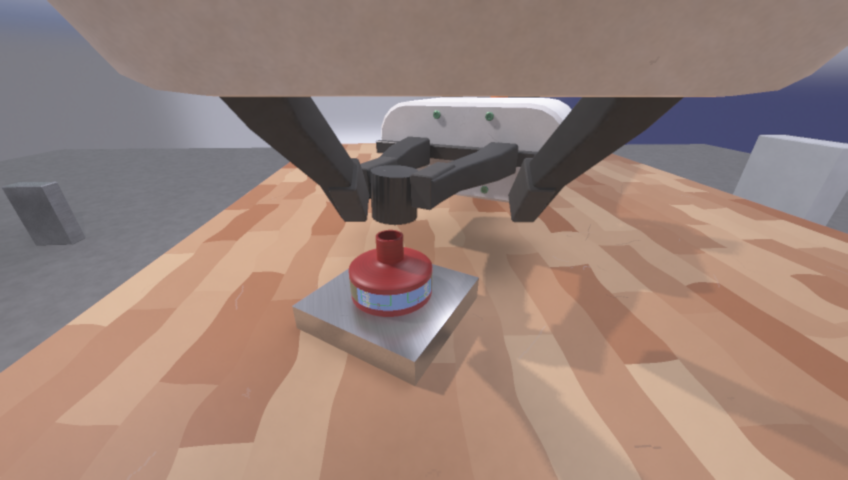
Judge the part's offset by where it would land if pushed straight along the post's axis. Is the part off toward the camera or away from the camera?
toward the camera
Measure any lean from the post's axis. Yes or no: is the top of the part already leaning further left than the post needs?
no
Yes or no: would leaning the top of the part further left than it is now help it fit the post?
yes
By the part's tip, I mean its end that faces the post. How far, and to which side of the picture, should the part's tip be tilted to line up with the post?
3° to the right
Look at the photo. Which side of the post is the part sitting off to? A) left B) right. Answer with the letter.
B
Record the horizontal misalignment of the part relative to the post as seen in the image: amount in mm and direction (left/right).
2.9 mm right
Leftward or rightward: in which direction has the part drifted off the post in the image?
Rightward
